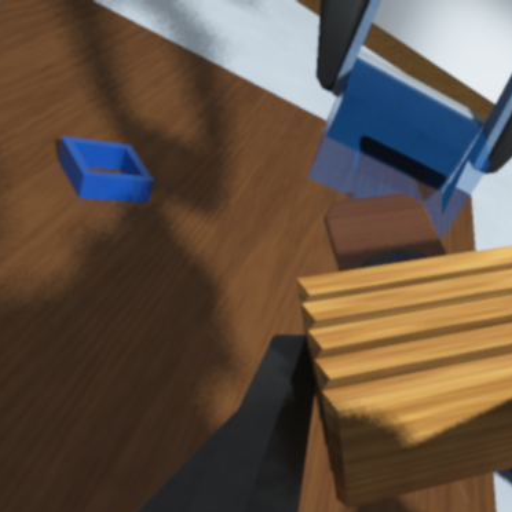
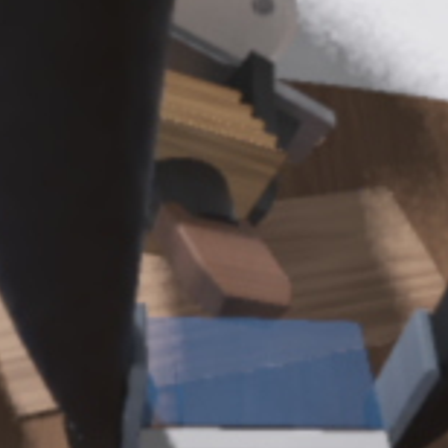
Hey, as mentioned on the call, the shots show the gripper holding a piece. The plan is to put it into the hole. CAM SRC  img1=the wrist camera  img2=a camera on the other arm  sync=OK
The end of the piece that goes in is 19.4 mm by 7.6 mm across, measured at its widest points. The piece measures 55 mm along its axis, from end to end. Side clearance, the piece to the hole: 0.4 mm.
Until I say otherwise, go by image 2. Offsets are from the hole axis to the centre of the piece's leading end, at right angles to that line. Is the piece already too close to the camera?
No
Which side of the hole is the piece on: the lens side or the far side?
the far side
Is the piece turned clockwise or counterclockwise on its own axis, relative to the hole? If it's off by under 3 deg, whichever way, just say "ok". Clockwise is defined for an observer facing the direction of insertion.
counterclockwise
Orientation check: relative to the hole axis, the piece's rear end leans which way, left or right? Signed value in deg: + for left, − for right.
17
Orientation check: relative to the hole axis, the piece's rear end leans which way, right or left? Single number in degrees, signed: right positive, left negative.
-17
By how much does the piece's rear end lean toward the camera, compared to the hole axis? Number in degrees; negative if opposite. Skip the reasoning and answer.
7
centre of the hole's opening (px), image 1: (398, 171)
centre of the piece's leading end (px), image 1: (369, 208)
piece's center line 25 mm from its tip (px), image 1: (401, 297)
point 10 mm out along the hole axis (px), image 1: (395, 195)
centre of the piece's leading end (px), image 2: (251, 312)
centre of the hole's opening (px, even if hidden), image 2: (237, 369)
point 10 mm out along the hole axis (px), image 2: (231, 323)
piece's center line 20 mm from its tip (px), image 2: (202, 234)
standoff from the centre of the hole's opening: 15 mm
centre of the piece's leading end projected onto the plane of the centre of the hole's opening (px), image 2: (262, 380)
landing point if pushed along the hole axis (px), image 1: (375, 171)
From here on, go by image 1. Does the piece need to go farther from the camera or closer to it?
Closer to the camera, by 1 mm.
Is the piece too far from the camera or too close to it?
Too far from the camera, by 1 mm.
